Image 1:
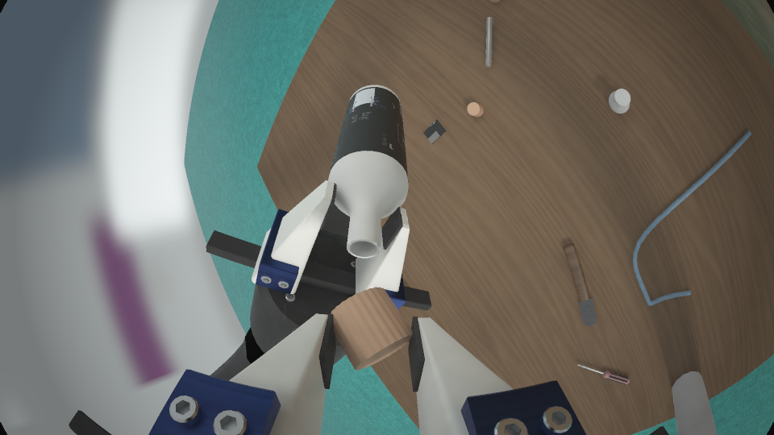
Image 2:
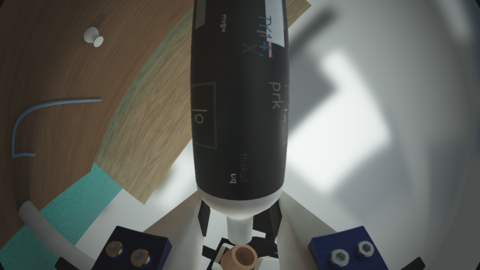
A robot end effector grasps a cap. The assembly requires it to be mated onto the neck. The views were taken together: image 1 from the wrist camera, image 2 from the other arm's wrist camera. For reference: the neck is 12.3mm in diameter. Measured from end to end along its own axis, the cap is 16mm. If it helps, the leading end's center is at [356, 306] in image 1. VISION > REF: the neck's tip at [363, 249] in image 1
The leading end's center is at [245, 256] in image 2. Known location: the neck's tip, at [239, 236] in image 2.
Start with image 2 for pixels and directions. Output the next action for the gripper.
Swing the cap's rear end 30° to the right and 12° toward the viewer, pivoting on its leading end. Move the cap 3.1 mm to the left and 5.8 mm toward the viewer. Then guide it straight on.
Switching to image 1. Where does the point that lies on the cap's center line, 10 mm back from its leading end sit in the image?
[374, 335]
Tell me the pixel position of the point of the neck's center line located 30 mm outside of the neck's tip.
[358, 329]
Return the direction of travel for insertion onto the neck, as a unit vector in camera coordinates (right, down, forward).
[0.00, -0.75, 0.66]
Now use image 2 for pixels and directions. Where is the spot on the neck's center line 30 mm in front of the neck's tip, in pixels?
[239, 267]
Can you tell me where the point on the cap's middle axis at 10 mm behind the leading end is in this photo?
[237, 261]
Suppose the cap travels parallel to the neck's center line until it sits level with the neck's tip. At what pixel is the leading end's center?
[246, 229]
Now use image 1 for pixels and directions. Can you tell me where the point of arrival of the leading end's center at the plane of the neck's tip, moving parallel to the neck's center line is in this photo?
[361, 238]
